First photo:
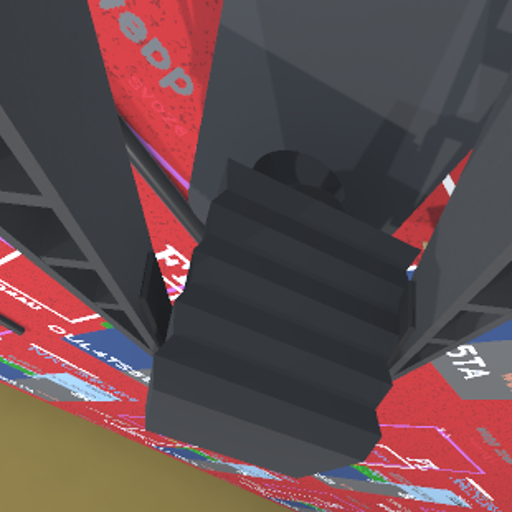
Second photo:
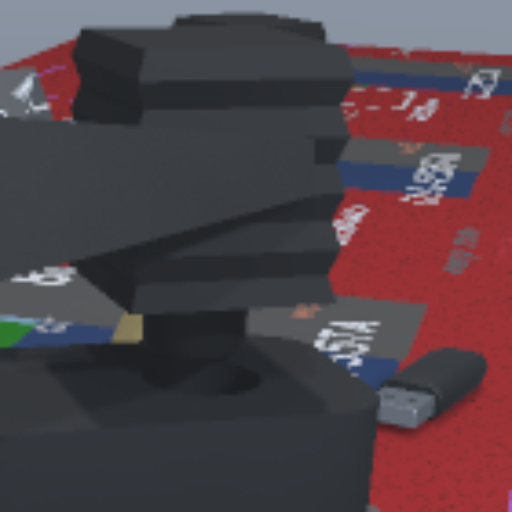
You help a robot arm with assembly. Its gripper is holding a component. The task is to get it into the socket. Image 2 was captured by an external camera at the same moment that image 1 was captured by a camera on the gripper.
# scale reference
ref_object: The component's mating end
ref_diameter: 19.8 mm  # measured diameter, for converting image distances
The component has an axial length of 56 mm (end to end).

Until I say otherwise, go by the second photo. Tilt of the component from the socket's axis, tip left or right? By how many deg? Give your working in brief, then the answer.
Tip at (193, 345)
50 mm back along its center line: (207, 73)
If it were straight, that would be at (210, 74)
The difference has a component of 3.9 px left
At about 5.61 px/mm, that's 3.9 / 5.61 = 0.7 mm
Its rear end leans asin(0.7 / 50) = 1° that way, so its tip points right
Final answer: 1° right
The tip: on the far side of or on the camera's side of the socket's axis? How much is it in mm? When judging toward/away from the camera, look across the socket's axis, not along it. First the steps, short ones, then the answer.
The second photo: tip at (193, 345), socket at (201, 377)
The first photo: tip at (309, 215), socket at (297, 191)
Let g be the gap along the axis, d the offset away from the second photo's camera, and s the offset to the right in the second photo
s ≈ -1.9 mm
In the second photo it looks 6.0 mm out along the axis: 0.95 g + 0.3 d = 6.0
In the first photo it looks 4.4 mm across the axis (right is positive): 0.89 d - 0.45 s = 4.4
Solving: g = 5.1 mm, d = 4.0 mm
Final answer: 4.0 mm to the far side
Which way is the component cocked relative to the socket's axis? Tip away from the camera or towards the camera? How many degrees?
1° towards
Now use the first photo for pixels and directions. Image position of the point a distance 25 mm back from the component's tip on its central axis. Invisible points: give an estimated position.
(281, 308)
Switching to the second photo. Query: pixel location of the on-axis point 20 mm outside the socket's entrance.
(208, 273)
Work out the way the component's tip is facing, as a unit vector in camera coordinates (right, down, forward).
[-0.02, 0.92, 0.40]
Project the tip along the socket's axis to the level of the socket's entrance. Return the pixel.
(192, 370)
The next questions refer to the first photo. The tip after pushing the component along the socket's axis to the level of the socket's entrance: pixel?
(315, 198)
